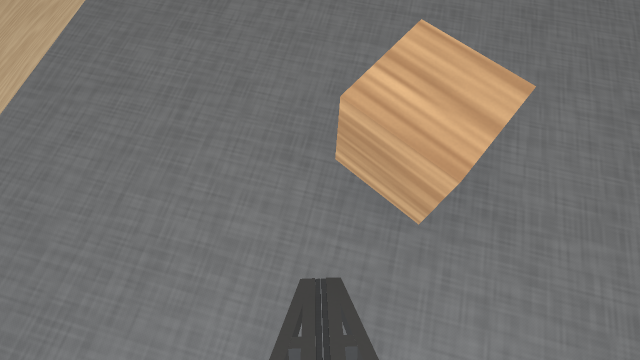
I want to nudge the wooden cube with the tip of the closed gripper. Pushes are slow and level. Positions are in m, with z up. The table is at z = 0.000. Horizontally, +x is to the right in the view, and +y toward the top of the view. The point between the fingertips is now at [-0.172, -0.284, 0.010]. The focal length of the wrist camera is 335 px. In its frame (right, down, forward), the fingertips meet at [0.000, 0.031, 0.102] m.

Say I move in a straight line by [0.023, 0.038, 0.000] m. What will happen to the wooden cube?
It slides along with almost no turn.

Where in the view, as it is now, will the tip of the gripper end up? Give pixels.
[387, 169]

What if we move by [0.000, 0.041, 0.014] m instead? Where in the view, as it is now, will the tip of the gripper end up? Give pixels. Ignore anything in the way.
[320, 141]

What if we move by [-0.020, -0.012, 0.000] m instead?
[250, 325]
